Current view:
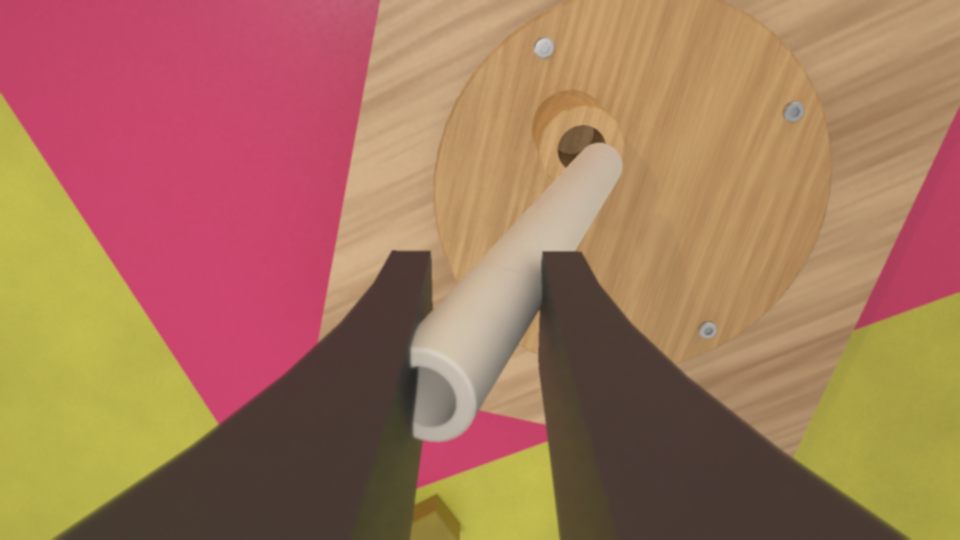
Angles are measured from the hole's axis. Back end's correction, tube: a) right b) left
a
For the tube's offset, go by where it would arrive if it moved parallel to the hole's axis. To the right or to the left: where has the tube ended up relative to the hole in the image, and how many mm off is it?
To the right, 2.3 mm
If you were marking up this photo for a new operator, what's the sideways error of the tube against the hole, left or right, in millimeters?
Right, 2.3 mm
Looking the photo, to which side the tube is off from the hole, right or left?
Right
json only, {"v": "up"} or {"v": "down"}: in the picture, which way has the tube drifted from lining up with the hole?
{"v": "down"}
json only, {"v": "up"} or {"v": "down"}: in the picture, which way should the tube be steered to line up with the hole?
{"v": "up"}
